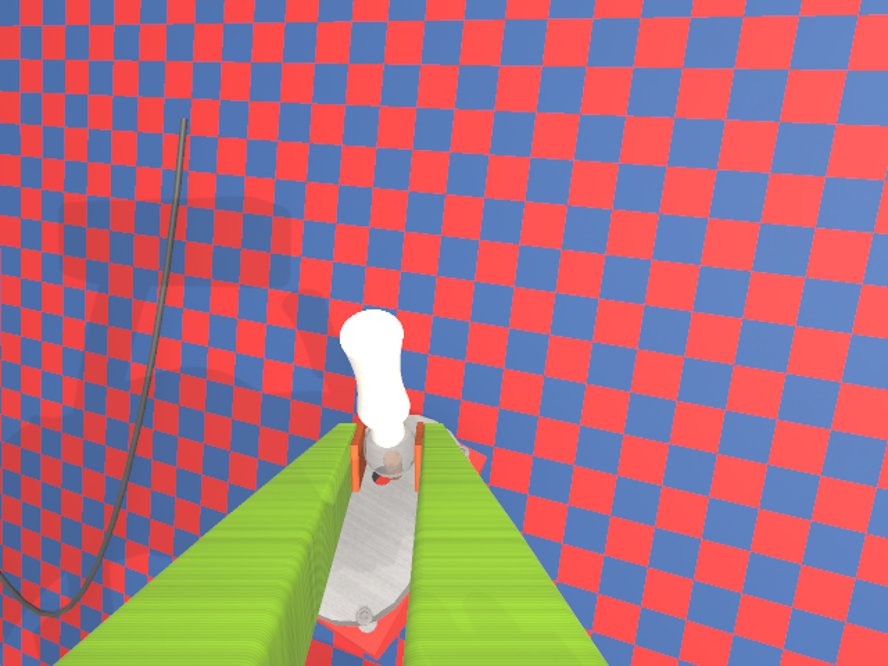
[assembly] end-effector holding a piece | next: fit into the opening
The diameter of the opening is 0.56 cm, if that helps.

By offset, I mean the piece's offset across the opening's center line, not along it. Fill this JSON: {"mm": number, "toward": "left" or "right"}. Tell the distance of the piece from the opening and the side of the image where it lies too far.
{"mm": 4, "toward": "right"}
